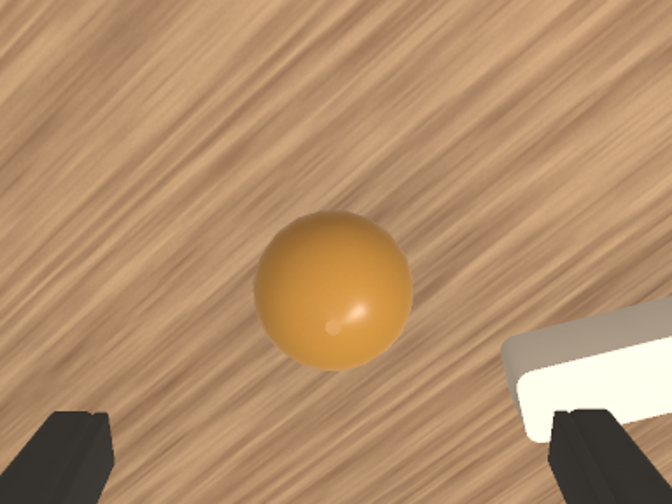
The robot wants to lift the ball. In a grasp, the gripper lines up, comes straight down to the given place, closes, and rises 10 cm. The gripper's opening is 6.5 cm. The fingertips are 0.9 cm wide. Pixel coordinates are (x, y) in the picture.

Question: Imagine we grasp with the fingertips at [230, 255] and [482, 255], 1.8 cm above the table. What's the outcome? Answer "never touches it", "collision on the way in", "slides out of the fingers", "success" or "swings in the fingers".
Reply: success
